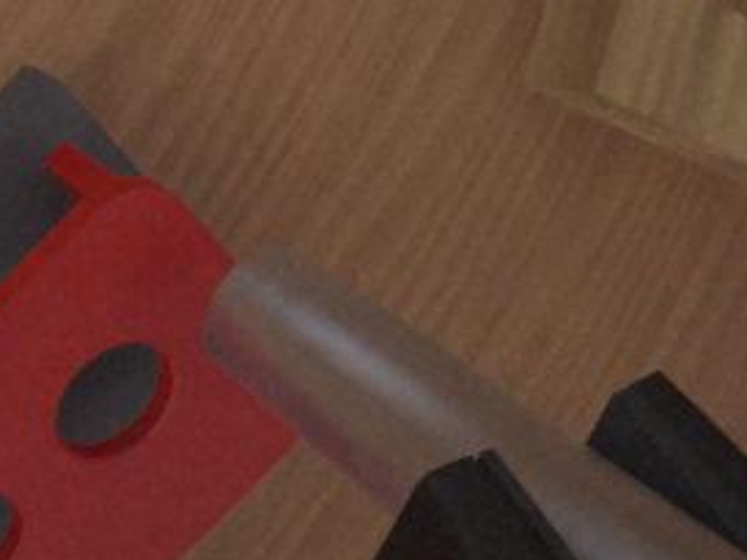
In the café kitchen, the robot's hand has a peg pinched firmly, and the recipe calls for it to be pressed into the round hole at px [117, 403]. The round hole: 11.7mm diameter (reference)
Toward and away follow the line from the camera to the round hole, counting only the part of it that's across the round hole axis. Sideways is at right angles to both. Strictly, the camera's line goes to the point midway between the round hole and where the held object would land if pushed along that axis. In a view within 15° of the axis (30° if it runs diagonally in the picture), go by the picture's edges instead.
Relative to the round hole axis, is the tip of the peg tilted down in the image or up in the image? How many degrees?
1 degree up

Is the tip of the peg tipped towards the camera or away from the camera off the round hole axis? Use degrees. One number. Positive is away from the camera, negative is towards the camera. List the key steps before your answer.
If it were straight, the peg would be seen about 43° from end-on
It's seen about 46° from end-on
Its tail end leans 46 - 43 = 3° away from the camera, so its tip points towards the camera
=> -3

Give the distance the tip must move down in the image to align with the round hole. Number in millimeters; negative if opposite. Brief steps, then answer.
Tip at (252, 302), round hole at (117, 403)
Gap along the axis ≈ 7.8 mm
Pushed straight in, it lands at (206, 268)
Its miss has a component of 160.4 px up in the image
Scale that way ≈ 11.67 px/mm
Offset = 160.4 / 11.67 = 13.7 mm
=> +13.7

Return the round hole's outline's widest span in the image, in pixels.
134

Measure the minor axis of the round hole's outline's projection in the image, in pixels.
92

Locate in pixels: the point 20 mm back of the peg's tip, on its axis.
(397, 414)

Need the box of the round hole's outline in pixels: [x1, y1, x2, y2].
[58, 344, 174, 459]

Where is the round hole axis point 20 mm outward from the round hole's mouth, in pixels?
(227, 518)

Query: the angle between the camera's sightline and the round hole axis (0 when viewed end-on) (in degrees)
41

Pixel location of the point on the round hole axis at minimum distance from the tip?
(157, 445)
